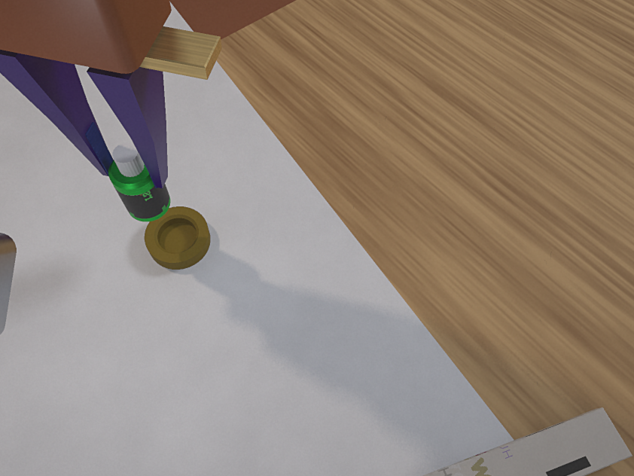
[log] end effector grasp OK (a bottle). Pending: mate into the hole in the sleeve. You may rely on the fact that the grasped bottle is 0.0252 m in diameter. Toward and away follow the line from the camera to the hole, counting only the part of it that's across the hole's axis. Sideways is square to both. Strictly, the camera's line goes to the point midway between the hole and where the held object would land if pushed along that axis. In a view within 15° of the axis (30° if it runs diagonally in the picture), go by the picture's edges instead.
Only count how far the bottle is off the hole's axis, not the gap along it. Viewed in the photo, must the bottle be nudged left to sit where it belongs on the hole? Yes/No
No
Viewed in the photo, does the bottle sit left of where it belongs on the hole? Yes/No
Yes
